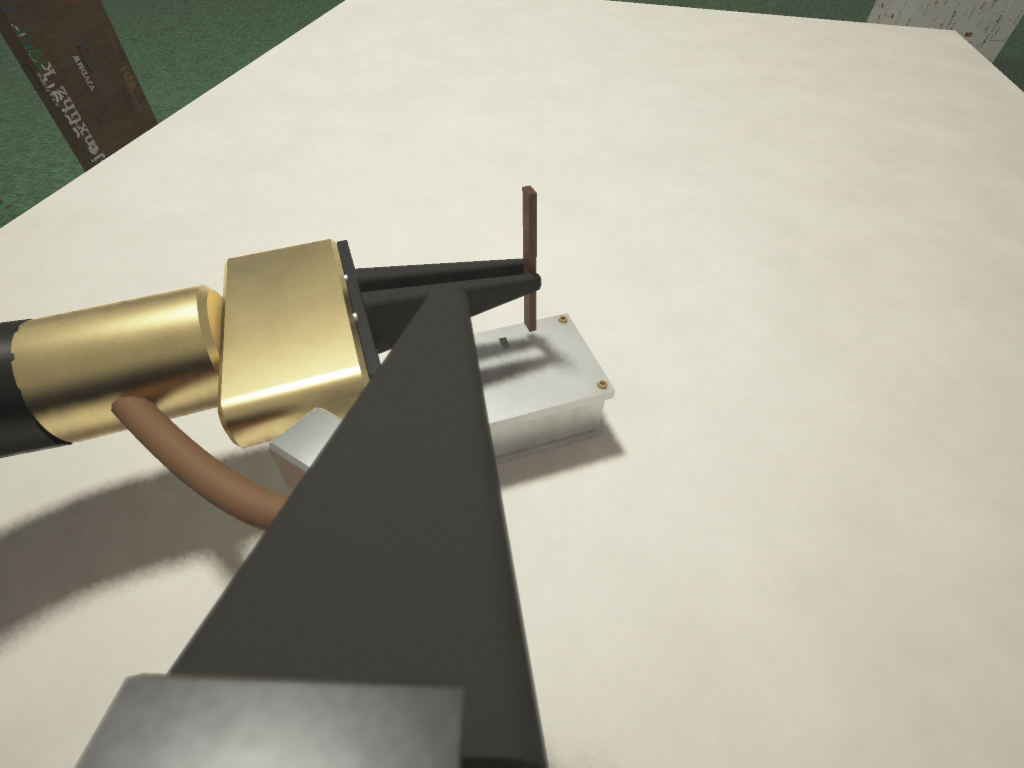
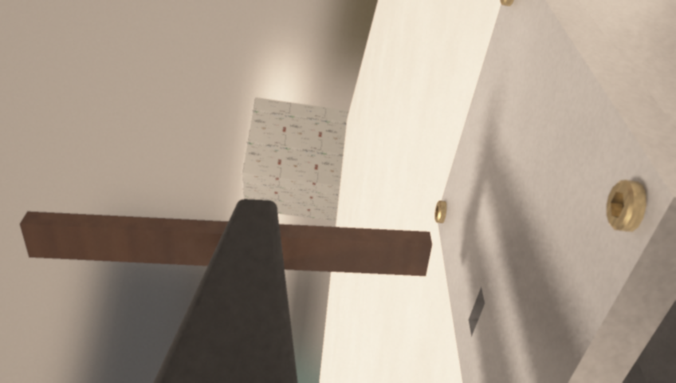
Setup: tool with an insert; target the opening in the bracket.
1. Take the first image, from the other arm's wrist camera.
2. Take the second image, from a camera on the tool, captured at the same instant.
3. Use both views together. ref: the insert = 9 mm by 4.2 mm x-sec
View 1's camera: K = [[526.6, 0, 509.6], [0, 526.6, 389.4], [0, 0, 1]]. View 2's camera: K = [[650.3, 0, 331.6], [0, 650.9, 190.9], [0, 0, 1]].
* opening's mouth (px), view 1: (504, 343)
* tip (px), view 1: (530, 326)
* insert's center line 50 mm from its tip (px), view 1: (529, 251)
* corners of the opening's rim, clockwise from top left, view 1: (498, 338), (505, 337), (510, 347), (503, 349)
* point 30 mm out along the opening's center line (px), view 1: (505, 303)
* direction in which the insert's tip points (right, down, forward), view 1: [0.03, 0.70, 0.72]
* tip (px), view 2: (428, 254)
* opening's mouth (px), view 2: (476, 311)
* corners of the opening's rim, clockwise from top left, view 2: (481, 286), (485, 303), (471, 337), (468, 319)
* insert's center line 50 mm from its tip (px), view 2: (189, 242)
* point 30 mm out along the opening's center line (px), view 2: (320, 292)
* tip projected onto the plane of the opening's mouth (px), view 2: (464, 258)
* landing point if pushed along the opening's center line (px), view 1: (529, 336)
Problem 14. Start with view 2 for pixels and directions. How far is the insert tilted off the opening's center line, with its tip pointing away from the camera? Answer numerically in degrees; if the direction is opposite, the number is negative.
-1.7
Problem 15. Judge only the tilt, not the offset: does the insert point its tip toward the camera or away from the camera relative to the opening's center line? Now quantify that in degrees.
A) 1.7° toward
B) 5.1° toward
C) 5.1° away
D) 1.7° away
A
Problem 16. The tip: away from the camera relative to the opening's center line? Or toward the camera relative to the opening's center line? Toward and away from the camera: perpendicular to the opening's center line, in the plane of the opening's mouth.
away
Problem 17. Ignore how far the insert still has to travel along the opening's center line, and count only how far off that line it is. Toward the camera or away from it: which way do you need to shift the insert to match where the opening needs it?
Toward
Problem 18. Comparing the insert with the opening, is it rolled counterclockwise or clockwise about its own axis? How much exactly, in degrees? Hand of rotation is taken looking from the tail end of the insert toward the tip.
counterclockwise, 0.4°
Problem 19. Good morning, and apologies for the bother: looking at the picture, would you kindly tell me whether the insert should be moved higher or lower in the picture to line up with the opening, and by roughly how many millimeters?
Lower, by 10 mm
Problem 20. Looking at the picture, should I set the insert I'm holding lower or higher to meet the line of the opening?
lower
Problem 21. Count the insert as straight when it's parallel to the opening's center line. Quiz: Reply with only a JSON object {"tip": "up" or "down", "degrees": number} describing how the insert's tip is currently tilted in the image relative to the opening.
{"tip": "up", "degrees": 4.5}
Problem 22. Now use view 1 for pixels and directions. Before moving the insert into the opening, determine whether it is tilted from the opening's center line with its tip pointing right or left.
right
